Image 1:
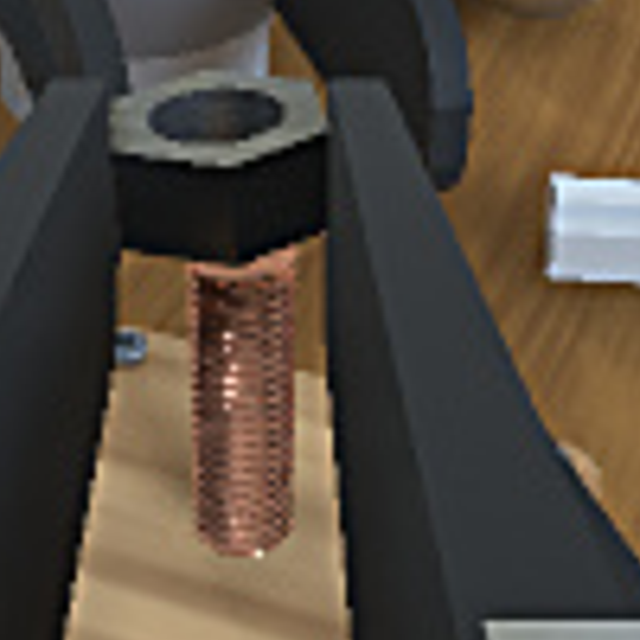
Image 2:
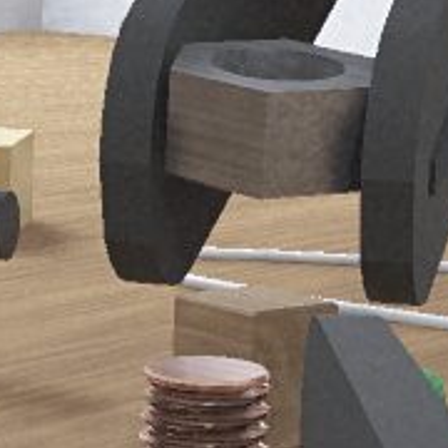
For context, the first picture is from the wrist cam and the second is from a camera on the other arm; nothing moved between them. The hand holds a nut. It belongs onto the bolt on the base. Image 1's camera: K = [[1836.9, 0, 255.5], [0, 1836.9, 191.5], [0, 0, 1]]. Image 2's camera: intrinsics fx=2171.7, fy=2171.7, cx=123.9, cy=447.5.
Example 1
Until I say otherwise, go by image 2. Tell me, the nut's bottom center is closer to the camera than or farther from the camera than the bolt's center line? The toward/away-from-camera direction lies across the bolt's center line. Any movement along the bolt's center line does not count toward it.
Farther
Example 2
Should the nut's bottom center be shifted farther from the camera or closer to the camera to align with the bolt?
Closer
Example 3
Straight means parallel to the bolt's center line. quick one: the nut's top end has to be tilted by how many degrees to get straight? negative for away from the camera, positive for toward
-9.1°
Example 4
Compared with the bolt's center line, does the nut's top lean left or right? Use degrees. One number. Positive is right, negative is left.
+1.3
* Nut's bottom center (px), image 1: (222, 215)
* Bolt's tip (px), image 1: (241, 248)
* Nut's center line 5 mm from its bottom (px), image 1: (218, 157)
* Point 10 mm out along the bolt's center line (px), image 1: (240, 154)
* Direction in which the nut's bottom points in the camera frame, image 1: [0.05, 0.90, 0.44]
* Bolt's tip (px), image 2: (206, 368)
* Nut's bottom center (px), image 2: (269, 168)
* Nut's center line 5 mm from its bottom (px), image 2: (274, 107)
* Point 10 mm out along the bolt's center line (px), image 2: (212, 238)
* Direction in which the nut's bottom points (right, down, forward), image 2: [-0.05, 0.92, 0.40]
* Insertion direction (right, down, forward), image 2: [-0.04, 0.97, 0.25]
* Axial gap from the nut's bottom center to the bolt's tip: 13.7 mm
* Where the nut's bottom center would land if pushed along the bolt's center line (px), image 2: (261, 335)
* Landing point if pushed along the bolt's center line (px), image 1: (224, 351)
